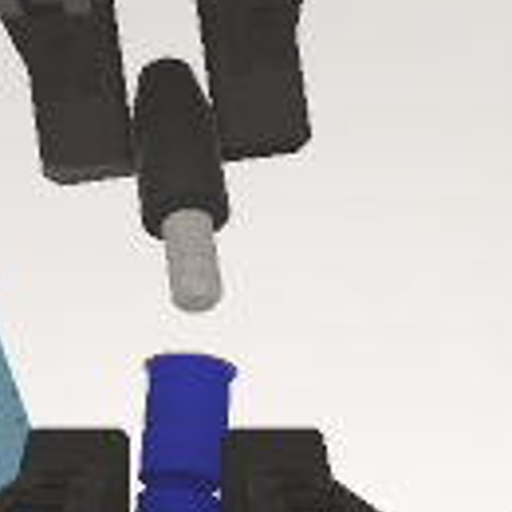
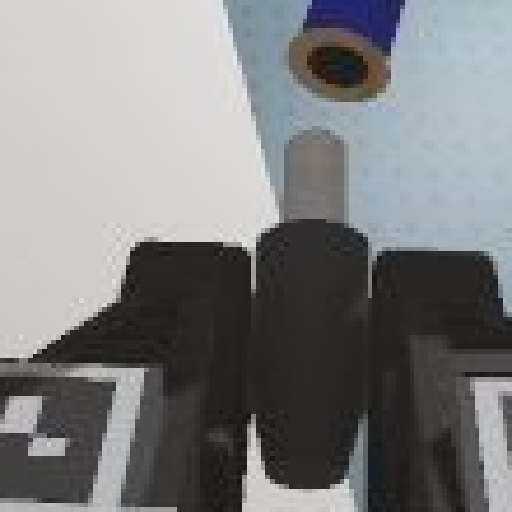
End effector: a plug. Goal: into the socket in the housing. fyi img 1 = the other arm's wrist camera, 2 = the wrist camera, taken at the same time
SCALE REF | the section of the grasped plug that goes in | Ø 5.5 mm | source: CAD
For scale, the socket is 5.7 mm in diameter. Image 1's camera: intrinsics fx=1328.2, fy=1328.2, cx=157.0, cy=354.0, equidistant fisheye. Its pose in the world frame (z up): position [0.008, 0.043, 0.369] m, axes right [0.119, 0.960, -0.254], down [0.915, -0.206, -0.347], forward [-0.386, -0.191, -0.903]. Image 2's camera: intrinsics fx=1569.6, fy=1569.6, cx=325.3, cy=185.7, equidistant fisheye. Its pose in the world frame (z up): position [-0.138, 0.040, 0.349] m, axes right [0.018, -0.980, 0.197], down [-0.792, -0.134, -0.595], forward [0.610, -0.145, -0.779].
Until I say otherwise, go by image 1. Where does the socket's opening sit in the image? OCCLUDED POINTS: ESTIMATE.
(190, 369)
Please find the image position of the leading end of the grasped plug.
(198, 304)
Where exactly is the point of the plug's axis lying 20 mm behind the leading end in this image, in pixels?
(176, 152)
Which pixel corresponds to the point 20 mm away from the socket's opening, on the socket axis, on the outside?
(205, 196)
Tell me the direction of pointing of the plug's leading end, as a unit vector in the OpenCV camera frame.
[0.11, 0.88, -0.47]
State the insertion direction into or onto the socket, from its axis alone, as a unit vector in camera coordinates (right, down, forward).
[-0.09, 0.93, -0.36]
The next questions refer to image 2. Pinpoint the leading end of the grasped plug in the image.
(316, 141)
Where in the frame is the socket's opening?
(338, 65)
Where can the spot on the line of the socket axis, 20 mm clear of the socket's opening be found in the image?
(284, 238)
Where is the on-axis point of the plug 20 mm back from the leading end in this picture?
(309, 344)
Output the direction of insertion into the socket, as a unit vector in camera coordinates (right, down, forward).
[0.23, -0.76, 0.61]
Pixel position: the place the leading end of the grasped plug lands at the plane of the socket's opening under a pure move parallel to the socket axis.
(336, 76)
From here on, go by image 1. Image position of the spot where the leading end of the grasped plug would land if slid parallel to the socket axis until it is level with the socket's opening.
(192, 375)
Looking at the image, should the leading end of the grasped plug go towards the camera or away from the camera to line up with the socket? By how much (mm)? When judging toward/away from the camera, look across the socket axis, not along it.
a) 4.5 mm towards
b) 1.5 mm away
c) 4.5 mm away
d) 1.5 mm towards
d
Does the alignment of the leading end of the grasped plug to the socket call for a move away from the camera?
No
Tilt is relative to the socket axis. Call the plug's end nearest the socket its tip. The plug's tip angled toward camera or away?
toward
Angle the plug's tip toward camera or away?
away
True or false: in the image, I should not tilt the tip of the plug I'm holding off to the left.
False
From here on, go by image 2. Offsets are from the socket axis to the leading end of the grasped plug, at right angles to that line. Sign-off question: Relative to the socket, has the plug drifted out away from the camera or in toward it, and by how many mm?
Out away from the camera, 1.5 mm
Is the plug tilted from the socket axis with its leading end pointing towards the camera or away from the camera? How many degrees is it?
4° towards
